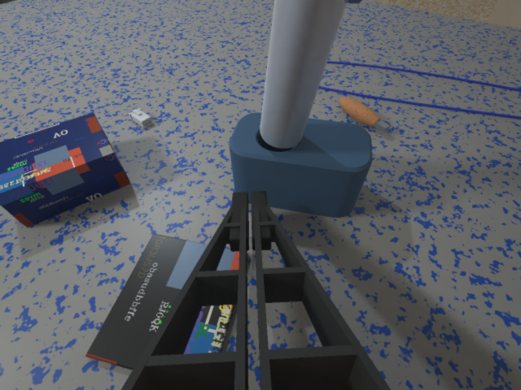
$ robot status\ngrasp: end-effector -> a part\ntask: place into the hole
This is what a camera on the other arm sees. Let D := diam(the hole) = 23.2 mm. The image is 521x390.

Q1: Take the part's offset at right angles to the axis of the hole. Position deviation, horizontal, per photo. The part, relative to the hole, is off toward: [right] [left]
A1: Right

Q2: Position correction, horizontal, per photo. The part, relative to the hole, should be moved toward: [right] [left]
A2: Left

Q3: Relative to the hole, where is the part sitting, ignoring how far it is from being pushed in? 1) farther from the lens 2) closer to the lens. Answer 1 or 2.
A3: 2

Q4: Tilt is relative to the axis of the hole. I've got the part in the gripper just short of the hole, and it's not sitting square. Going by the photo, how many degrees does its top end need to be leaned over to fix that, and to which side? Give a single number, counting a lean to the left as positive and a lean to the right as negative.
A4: 6°

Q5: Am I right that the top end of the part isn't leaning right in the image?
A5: No

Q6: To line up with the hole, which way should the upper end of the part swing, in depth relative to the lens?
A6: Away from the lens

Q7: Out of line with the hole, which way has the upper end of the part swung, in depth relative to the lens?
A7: Toward the lens

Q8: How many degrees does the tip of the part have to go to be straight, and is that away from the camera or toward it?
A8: 13°, toward the camera
